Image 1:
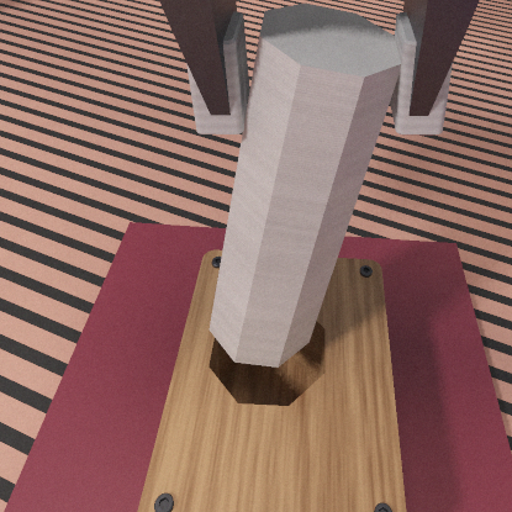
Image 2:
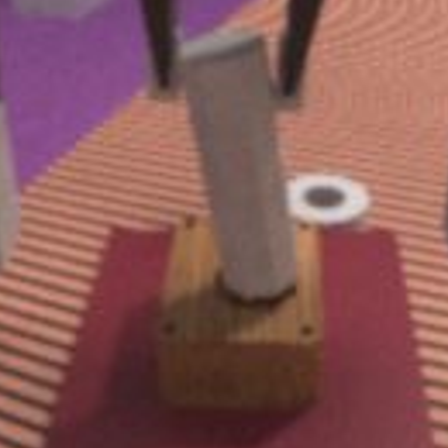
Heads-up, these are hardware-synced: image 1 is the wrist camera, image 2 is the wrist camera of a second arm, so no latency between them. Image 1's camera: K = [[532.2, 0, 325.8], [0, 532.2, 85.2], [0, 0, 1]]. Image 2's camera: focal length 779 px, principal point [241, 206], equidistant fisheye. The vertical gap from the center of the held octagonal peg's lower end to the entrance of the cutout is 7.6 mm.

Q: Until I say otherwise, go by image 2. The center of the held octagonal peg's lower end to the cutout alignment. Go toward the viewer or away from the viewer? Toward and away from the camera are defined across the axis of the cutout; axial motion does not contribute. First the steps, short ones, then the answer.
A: Image 2: tip at [262, 273], cutout at [255, 282]
Image 1: tip at [261, 317], cutout at [269, 347]
Let g be the gap along the axis, d the offset away from image 2's camera, and s the offset to the right in image 2
s ≈ 2.6 mm
In image 2 it looks 3.5 mm out along the axis: 0.79 g + 0.62 d = 3.5
In image 1 it looks 7.5 mm out along the axis: 0.53 g - 0.84 d + 0.01 s = 7.5
Solving: g = 7.6 mm, d = -4.1 mm
Answer: away

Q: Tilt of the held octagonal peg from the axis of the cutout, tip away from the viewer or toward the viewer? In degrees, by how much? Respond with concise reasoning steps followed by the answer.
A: If it were straight, the held octagonal peg would be seen about 52° from end-on
It's seen about 53° from end-on
Its upper end leans 53 - 52 = 1° away from the viewer, so its tip points toward the viewer
Answer: toward, 1°

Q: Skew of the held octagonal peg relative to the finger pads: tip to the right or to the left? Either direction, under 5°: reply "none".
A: right

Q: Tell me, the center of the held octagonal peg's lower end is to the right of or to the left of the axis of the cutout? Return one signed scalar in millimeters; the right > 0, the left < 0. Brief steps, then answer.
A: Tip at [262, 273], cutout at [255, 282]
Gap along the axis ≈ 7.6 mm
Pushed straight in, it lands at [262, 288]
Its miss has a component of 6.9 px to the right
Scale that way ≈ 2.62 px/mm
Offset = 6.9 / 2.62 = 2.6 mm
Answer: 2.6
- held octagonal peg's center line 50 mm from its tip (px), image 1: [293, 187]
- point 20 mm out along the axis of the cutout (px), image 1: [271, 302]
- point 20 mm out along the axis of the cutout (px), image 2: [254, 239]
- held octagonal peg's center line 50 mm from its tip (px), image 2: [241, 156]
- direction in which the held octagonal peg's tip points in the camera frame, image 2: [0.15, 0.84, 0.53]
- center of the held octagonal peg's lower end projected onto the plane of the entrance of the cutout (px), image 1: [261, 333]
